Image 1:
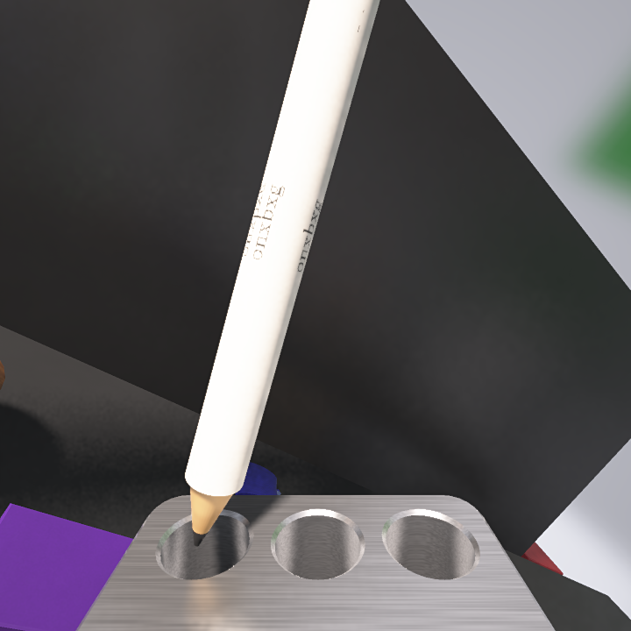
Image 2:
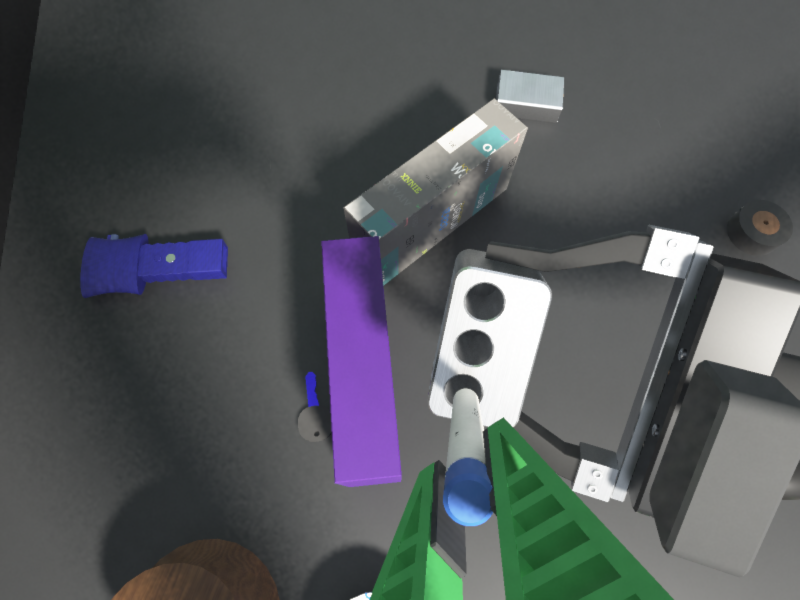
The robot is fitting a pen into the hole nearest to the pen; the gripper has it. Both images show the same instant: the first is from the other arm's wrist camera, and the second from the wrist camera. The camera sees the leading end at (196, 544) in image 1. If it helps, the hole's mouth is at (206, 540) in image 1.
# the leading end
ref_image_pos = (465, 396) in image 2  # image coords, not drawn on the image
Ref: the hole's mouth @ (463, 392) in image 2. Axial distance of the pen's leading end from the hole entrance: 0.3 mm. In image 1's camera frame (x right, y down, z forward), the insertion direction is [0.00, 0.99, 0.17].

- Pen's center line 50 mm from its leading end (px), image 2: (466, 419)
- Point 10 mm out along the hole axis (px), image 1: (203, 490)
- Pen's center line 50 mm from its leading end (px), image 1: (269, 276)
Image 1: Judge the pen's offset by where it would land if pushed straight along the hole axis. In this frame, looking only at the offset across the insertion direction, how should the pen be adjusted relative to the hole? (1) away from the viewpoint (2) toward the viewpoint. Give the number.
1
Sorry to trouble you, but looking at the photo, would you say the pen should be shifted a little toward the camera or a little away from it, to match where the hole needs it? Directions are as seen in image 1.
away
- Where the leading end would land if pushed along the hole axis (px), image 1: (196, 545)
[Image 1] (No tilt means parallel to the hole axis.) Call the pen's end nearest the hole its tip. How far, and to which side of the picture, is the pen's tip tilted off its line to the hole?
16.2° to the left
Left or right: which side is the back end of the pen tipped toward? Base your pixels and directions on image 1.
Right
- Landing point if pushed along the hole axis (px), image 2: (465, 395)
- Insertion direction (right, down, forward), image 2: [0.12, -0.26, 0.96]
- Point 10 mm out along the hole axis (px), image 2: (463, 402)
